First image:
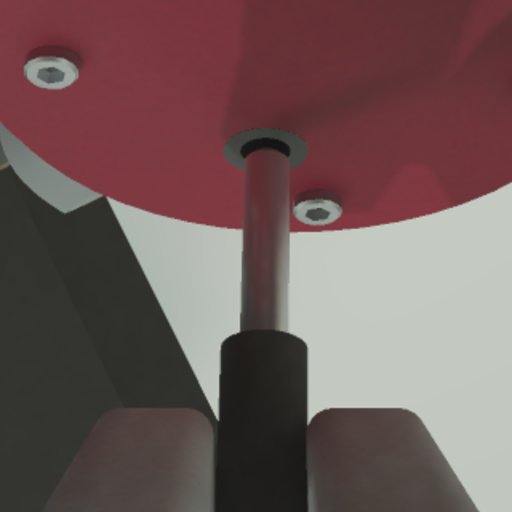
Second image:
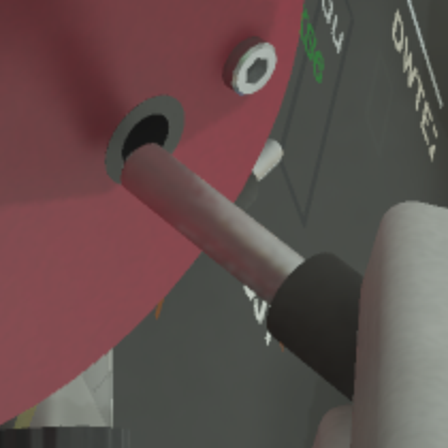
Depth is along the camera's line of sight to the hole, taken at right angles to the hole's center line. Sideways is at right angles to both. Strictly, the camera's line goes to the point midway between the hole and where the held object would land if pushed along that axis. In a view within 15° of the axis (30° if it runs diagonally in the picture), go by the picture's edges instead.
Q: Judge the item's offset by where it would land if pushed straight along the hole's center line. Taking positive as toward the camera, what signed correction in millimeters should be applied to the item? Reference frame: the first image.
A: -2.9 mm
